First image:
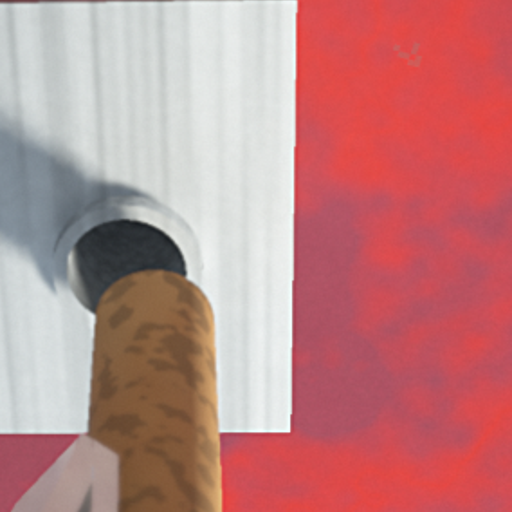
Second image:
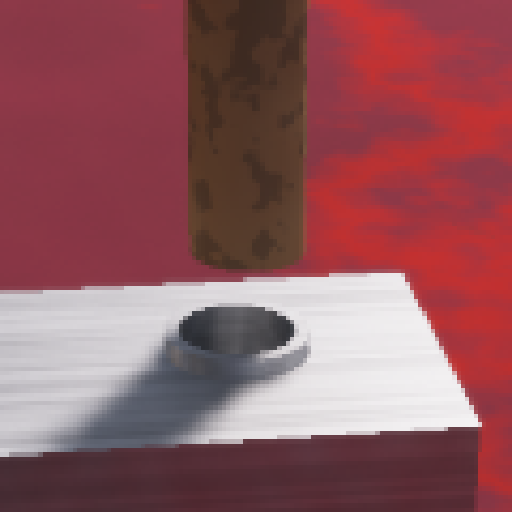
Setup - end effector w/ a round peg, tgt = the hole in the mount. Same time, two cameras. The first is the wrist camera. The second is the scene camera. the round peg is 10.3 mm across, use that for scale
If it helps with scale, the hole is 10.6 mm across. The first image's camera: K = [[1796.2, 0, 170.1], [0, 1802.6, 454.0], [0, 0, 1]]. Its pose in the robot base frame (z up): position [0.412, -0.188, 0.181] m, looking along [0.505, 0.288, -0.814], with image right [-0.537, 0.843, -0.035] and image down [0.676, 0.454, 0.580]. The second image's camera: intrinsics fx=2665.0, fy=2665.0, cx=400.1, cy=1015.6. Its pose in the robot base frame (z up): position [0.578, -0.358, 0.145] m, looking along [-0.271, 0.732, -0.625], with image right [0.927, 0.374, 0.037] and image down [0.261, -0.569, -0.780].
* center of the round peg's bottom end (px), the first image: (154, 322)
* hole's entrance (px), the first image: (127, 272)
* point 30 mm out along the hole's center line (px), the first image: (104, 474)
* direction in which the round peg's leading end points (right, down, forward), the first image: [0.00, -0.59, 0.81]
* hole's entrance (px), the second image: (237, 329)
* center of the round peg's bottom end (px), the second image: (246, 250)
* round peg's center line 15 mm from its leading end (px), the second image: (247, 80)
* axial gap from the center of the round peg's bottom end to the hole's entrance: 6.3 mm
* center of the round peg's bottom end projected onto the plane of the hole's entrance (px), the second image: (246, 316)
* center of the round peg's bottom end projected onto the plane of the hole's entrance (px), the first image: (157, 285)

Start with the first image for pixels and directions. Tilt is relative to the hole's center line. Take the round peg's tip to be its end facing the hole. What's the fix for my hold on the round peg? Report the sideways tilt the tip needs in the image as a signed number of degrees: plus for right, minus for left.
2°

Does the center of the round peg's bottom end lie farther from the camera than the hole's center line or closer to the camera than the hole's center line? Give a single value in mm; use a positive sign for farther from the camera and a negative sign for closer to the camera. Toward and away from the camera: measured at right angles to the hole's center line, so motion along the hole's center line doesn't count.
1.0

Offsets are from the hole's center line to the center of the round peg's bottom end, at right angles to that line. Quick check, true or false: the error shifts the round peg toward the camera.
False

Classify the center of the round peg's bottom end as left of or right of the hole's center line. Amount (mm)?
2.8 mm right

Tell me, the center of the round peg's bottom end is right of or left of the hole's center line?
right
